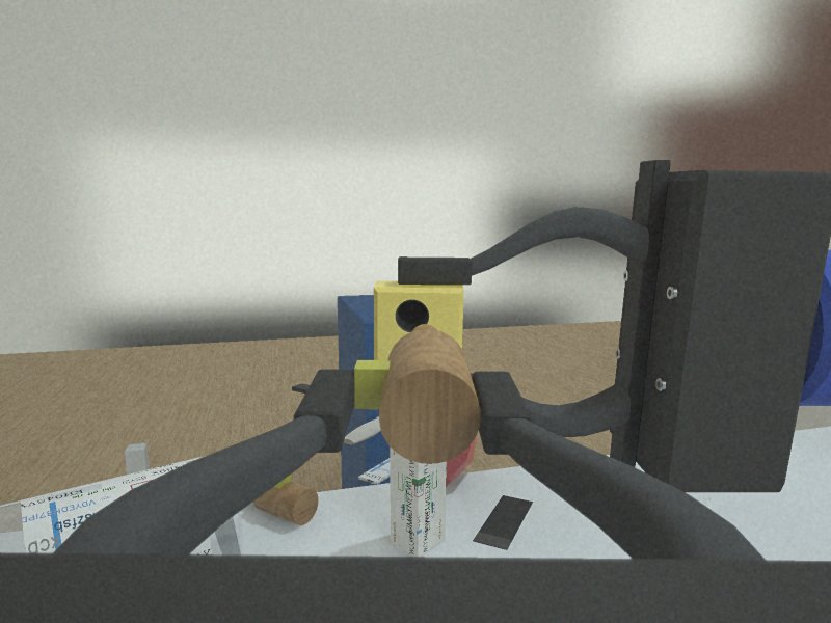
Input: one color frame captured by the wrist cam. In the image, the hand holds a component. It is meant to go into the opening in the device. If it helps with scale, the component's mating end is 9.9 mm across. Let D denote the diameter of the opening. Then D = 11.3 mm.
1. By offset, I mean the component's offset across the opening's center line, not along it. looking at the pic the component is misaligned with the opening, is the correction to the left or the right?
to the left
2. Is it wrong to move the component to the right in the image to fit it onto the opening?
Yes
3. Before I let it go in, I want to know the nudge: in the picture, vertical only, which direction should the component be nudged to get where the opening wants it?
Up
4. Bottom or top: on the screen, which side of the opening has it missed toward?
bottom
